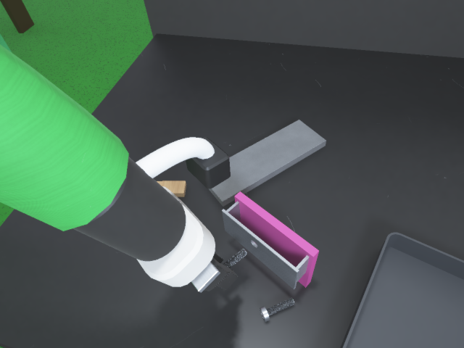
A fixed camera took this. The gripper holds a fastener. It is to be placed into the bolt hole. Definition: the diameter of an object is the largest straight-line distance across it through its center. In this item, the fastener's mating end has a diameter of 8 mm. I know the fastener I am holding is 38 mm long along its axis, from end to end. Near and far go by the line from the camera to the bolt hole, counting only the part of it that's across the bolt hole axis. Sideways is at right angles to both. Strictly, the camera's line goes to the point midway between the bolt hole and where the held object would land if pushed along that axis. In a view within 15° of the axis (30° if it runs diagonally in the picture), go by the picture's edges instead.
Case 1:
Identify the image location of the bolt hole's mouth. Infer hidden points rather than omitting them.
(254, 244)
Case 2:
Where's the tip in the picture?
(244, 251)
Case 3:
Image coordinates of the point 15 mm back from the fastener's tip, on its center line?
(233, 260)
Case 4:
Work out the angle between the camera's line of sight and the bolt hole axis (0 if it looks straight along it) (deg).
70
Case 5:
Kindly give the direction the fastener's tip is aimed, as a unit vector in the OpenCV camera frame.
[0.78, -0.52, 0.36]
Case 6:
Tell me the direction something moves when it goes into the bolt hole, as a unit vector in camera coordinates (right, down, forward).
[0.71, -0.57, 0.42]
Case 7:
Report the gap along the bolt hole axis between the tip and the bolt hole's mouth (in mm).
13.3
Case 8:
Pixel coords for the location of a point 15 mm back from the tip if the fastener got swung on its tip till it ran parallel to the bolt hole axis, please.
(234, 261)
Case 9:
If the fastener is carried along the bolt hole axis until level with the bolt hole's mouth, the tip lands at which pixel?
(253, 243)
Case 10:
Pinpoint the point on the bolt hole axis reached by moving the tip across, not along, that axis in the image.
(245, 252)
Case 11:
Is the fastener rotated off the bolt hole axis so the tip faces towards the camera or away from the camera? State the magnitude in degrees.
Unclear from this view: probably between 19° towards and 13° away. A closer look or another angle would help.
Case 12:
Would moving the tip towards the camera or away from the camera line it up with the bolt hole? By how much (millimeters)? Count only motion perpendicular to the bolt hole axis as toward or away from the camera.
Unclear from this view: probably between 5.0 mm towards and 9.0 mm away. I'd look again from closer, or from another side.
